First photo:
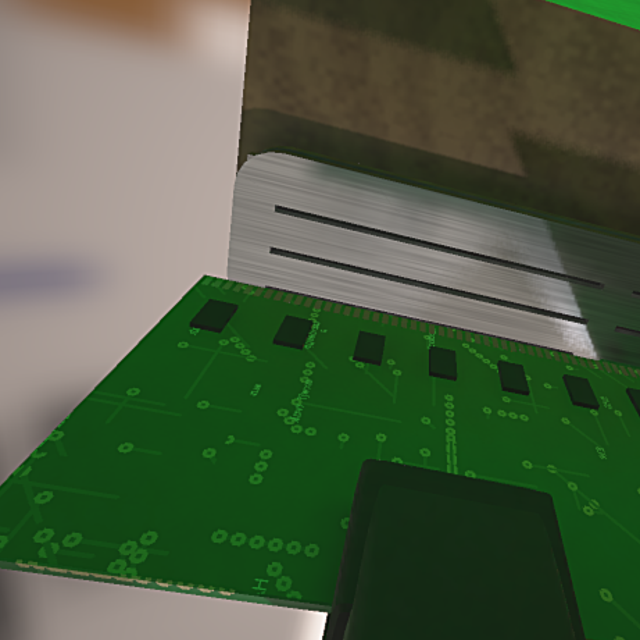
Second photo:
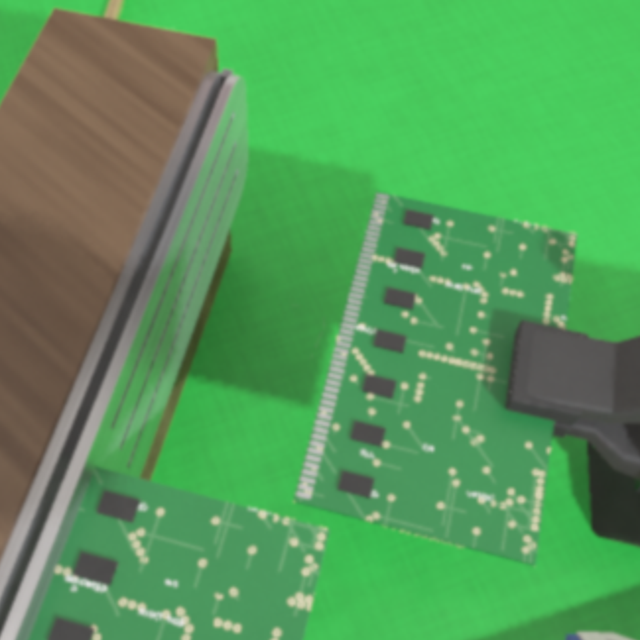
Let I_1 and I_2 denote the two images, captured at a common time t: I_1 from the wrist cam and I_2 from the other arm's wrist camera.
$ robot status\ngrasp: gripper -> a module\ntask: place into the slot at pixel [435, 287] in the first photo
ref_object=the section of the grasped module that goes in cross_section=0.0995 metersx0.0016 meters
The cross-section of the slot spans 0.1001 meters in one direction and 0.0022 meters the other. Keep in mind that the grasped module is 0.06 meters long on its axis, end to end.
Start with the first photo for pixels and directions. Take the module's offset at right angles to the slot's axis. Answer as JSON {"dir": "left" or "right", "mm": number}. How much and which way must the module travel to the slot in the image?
{"dir": "left", "mm": 1}

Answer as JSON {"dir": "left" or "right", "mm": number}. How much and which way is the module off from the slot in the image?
{"dir": "right", "mm": 1}

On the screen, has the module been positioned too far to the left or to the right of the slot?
It has been positioned too far to the right.

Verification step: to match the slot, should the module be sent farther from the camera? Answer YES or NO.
YES

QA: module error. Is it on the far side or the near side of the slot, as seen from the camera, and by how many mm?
Near side, 12 mm

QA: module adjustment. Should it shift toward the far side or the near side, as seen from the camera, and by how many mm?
Far side, 12 mm
